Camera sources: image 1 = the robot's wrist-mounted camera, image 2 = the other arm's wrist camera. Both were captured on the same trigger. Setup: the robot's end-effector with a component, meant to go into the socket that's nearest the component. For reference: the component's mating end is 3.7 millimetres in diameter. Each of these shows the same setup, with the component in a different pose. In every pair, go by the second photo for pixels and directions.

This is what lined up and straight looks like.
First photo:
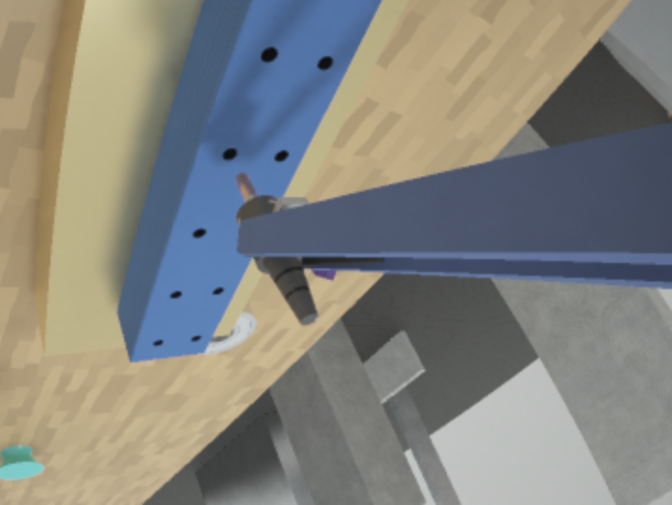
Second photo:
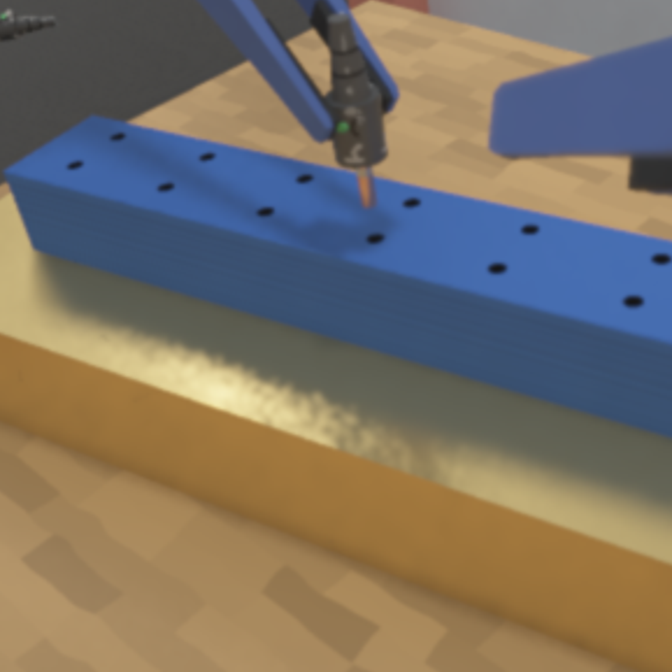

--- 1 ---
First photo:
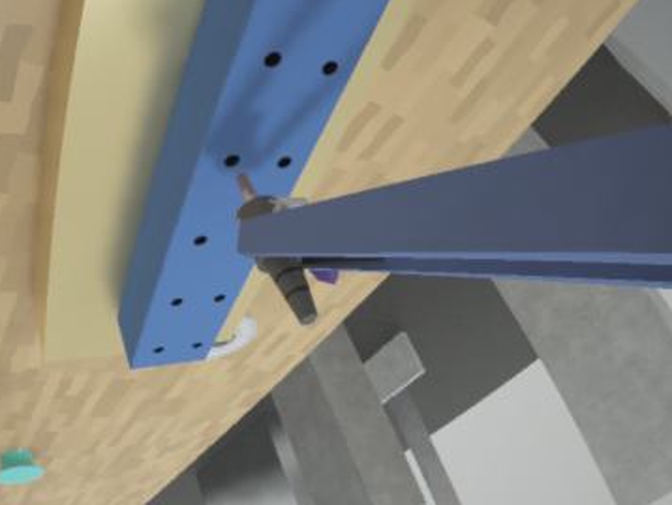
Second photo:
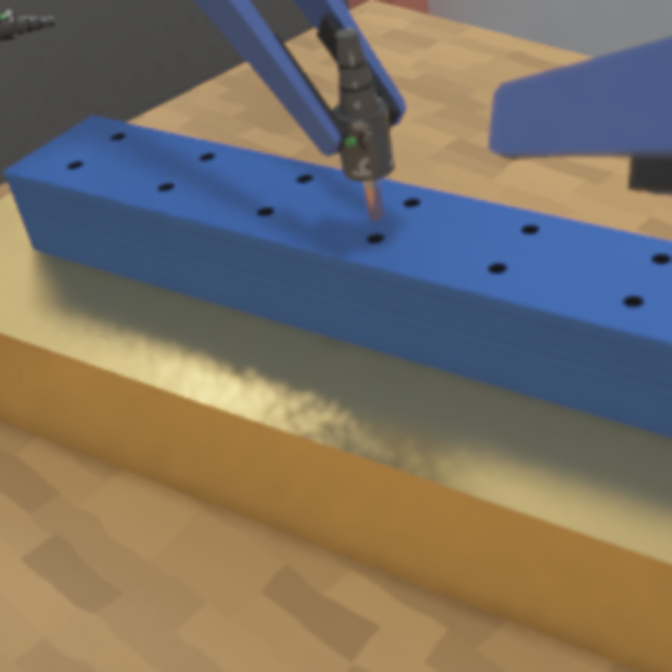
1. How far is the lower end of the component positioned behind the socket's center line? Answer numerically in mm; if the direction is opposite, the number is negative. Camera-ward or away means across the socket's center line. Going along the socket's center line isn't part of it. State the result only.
0.3

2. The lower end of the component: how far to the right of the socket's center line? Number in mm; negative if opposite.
1.1
